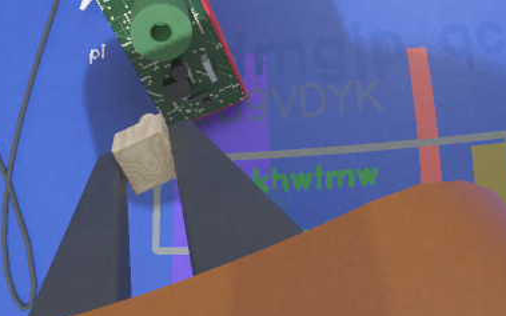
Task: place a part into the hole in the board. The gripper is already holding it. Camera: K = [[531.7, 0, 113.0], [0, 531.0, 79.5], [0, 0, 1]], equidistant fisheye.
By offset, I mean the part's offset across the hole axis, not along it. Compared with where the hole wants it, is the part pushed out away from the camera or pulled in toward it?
Pushed out

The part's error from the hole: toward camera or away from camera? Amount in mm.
Away from camera, 20.4 mm.

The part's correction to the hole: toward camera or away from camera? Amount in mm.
Toward camera, 20.4 mm.

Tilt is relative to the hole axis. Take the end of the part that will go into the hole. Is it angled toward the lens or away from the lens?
Away from the lens

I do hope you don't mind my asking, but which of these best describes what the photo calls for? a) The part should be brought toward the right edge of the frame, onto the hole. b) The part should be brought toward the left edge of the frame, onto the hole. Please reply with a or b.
a

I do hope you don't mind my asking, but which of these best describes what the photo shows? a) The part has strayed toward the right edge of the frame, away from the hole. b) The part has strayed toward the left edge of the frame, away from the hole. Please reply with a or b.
b

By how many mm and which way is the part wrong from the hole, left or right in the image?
5.2 mm left
